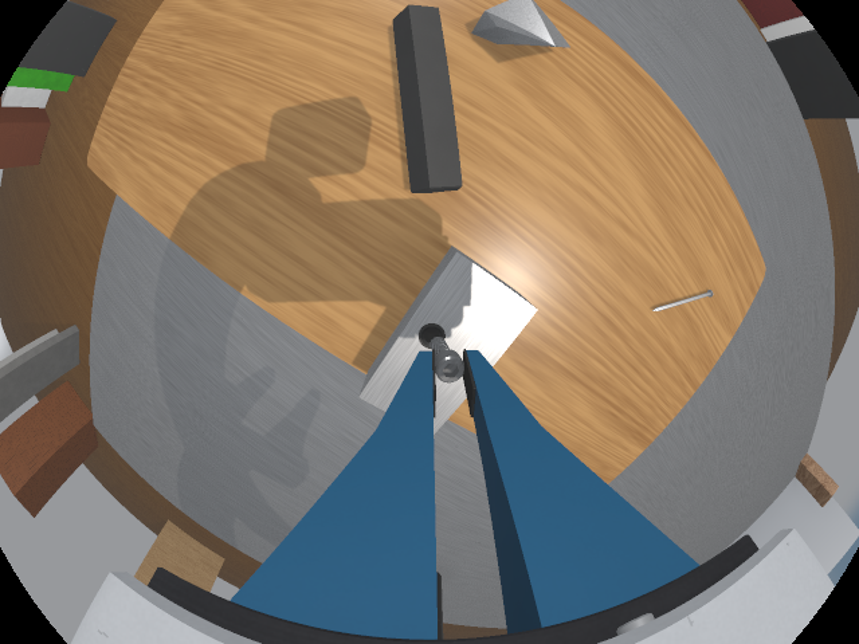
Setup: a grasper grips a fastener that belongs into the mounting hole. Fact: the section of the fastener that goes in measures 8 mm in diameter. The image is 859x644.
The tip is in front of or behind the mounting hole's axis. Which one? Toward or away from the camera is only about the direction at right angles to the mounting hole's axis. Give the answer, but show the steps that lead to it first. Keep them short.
Tip at (437, 343), mounting hole at (431, 336)
Gap along the axis ≈ 5.1 mm
Pushed straight in, it lands at (437, 339)
Its miss has a component of 3.1 px away from the viewer
Scale that way ≈ 1.8 px/mm
Offset = 3.1 / 1.8 = 1.7 mm
Answer: behind

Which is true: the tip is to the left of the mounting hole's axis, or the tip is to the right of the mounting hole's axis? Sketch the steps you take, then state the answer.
Tip at (437, 343), mounting hole at (431, 336)
Gap along the axis ≈ 5.1 mm
Pushed straight in, it lands at (437, 339)
Its miss has a component of 5.4 px to the right
Scale that way ≈ 1.96 px/mm
Offset = 5.4 / 1.96 = 2.8 mm
Answer: right

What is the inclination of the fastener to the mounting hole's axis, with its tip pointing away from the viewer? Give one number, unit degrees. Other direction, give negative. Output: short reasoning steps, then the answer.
Tip at (437, 343)
20 mm back along its center line: (446, 361)
If it were straight, that would be at (438, 362)
The difference has a component of 0.7 px toward the viewer
At about 2.03 px/mm, that's 0.7 / 2.03 = 0.3 mm
Its tail end leans asin(0.3 / 20) = 1° that way, so its tip points away from the viewer
Answer: 1

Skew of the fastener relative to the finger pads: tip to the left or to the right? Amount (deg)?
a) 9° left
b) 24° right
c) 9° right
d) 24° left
a

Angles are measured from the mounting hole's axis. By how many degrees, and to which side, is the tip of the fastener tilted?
9° to the left

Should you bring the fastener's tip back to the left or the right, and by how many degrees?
The right, 9°
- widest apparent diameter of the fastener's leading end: 15 px
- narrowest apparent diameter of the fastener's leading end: 14 px
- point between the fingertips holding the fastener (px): (448, 361)
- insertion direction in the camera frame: [0.00, -0.34, 0.94]
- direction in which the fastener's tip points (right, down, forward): [-0.16, -0.31, 0.94]
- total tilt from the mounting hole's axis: 9°
